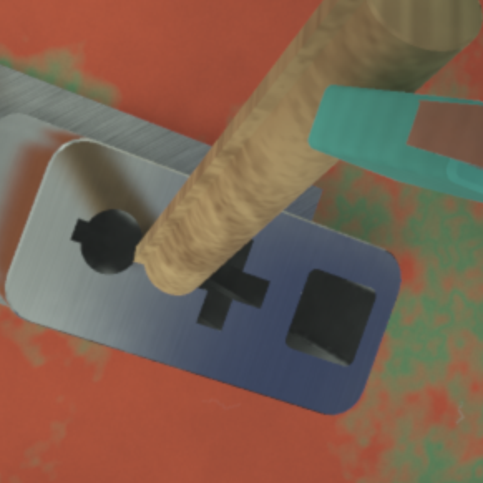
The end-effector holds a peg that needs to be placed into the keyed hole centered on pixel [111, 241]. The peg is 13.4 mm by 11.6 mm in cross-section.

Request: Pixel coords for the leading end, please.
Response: (173, 265)
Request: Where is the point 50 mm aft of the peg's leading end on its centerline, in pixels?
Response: (269, 163)
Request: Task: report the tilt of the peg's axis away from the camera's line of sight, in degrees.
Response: 23°
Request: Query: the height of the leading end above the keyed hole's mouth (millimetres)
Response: 6.9 mm
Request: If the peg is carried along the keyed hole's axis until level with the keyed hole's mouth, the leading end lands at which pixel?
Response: (157, 255)
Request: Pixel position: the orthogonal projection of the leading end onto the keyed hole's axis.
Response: (125, 251)
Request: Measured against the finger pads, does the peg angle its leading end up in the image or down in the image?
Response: down
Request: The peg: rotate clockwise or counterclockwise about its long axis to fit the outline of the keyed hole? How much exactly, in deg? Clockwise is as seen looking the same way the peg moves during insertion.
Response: clockwise, 1°
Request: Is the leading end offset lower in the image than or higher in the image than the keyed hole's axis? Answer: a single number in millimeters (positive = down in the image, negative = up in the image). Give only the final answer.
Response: +3.4
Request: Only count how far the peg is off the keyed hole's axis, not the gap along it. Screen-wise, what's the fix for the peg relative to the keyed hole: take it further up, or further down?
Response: Take it further up on the screen.
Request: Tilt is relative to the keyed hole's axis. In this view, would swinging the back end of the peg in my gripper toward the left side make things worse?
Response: Yes
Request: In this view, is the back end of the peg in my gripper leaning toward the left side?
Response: Yes
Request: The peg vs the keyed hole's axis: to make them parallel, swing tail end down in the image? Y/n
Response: yes
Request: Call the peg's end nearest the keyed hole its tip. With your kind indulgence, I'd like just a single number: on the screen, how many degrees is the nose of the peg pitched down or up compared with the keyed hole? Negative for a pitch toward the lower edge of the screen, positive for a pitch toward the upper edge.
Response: -33°
